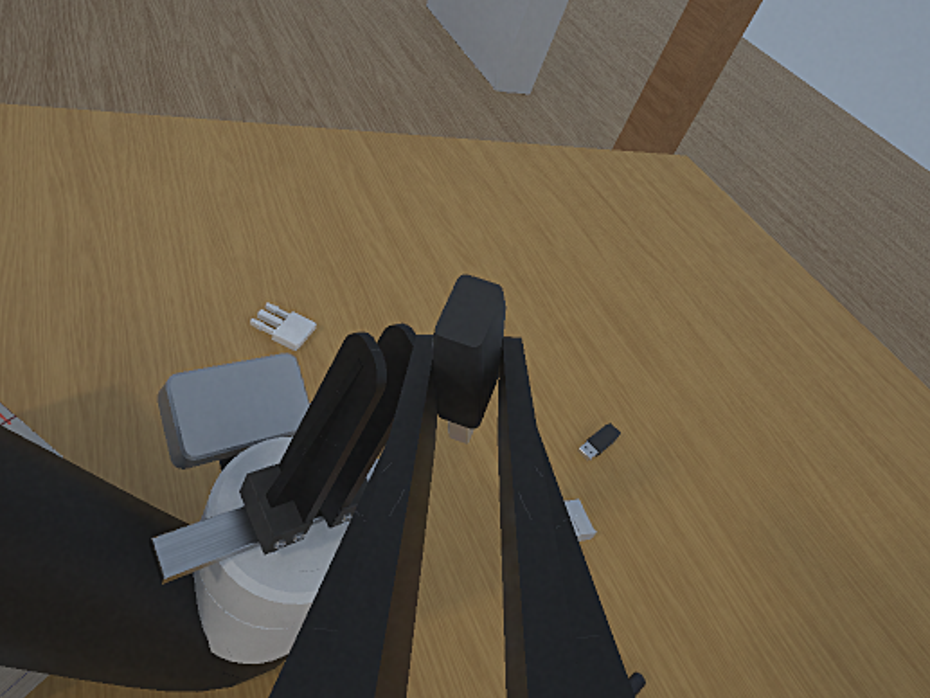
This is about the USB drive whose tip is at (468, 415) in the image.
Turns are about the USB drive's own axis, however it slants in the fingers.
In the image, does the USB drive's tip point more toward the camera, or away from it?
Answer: away

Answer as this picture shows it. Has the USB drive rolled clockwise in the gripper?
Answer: yes

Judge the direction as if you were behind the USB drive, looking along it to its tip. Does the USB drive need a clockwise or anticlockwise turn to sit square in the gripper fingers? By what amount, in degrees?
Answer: anticlockwise, 19 degrees
